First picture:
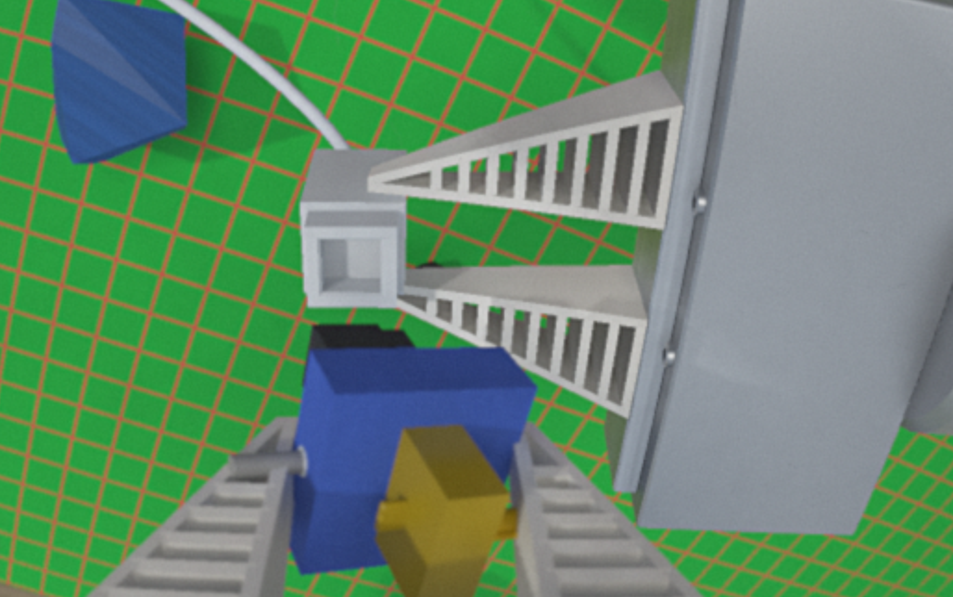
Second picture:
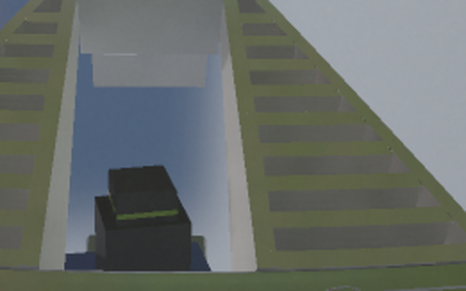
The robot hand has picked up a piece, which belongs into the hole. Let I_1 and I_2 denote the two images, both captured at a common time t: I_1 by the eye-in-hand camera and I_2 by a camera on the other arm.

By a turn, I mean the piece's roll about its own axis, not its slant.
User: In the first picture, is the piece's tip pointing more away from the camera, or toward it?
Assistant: Away

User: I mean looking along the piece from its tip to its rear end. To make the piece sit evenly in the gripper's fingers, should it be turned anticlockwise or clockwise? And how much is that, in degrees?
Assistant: 12 deg clockwise
